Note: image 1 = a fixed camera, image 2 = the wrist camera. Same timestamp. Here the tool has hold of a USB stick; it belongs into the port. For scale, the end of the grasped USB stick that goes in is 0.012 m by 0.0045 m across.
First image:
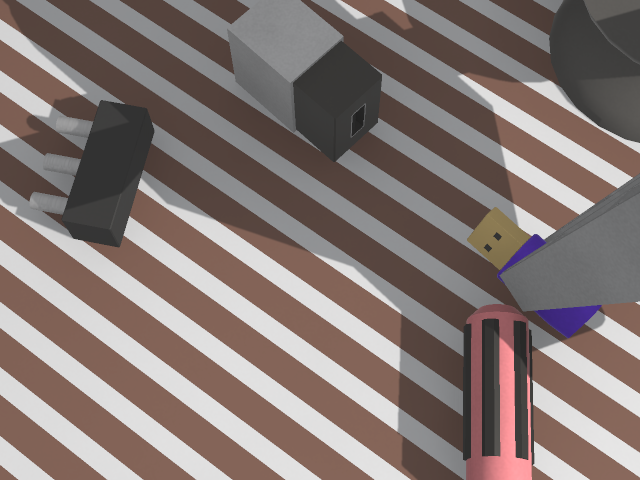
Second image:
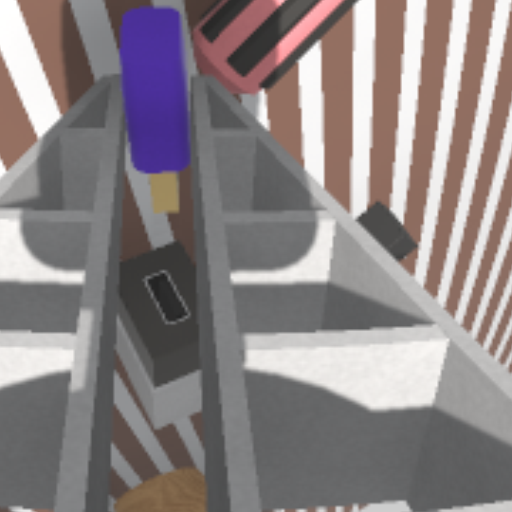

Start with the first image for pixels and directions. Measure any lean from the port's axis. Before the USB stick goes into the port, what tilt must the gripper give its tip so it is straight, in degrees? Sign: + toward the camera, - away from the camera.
-5°

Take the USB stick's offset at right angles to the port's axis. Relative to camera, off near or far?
Near

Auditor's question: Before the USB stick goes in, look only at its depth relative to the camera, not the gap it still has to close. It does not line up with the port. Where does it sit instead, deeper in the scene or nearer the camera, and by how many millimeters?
Nearer the camera, 1 mm
